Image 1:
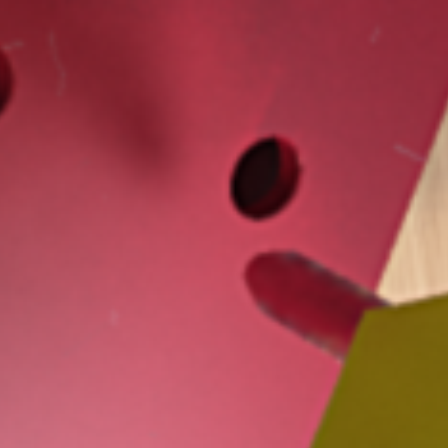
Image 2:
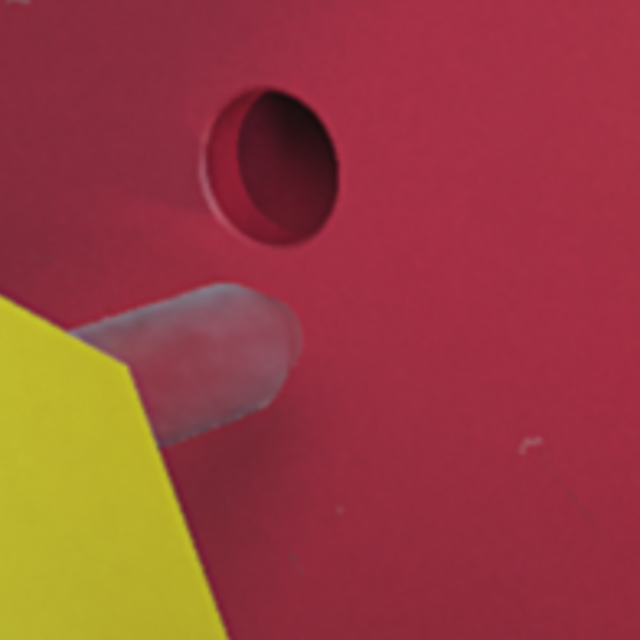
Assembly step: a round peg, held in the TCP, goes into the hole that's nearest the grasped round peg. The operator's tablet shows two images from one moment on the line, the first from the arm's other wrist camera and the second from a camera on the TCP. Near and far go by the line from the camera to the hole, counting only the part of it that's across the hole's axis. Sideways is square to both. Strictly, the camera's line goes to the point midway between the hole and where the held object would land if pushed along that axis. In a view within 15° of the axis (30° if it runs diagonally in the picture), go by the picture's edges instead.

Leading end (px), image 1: (260, 271)
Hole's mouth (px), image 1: (267, 178)
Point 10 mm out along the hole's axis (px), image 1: (321, 205)
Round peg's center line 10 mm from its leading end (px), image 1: (319, 305)
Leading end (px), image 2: (270, 334)
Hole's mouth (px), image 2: (268, 168)
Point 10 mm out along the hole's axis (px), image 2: (176, 194)
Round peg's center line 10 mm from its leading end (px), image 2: (169, 371)
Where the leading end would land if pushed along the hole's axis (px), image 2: (375, 294)
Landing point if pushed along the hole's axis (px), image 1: (198, 234)
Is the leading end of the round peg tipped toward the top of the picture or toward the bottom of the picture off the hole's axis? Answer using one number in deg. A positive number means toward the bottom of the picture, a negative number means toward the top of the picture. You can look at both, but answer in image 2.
+1
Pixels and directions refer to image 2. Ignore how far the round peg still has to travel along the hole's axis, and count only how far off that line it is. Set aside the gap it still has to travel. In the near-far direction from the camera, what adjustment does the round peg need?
Move it farther from the camera.
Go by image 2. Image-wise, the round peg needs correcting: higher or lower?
Higher
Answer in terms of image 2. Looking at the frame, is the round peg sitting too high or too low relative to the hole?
Too low
